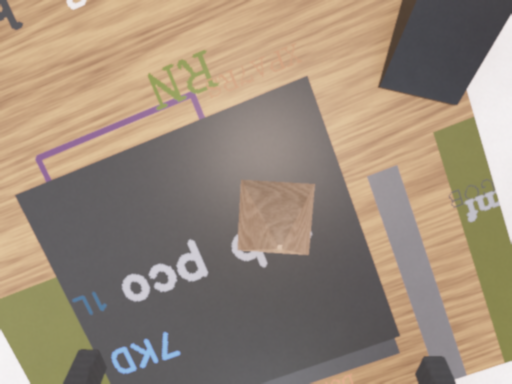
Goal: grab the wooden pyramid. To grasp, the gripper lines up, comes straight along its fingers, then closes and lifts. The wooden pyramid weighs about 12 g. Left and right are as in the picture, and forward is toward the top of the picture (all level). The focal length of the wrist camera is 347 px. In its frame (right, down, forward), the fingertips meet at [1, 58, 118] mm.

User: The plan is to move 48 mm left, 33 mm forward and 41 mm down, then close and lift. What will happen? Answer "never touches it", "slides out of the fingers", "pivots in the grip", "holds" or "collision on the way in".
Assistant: collision on the way in

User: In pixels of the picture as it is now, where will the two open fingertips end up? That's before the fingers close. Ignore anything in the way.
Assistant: [33, 232] and [273, 236]

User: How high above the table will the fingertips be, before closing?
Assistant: 19 mm
